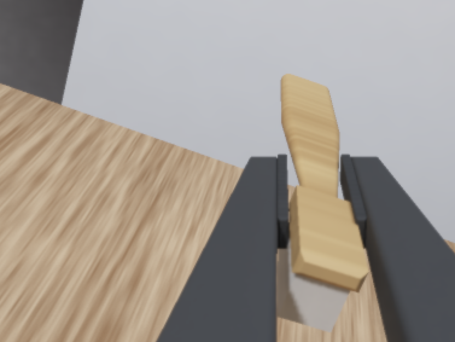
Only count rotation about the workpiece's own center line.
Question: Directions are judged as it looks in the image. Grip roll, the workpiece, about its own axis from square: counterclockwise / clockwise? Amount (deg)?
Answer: 20 deg clockwise
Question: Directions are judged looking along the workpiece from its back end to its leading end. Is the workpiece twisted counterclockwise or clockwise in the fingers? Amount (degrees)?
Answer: 20 deg clockwise
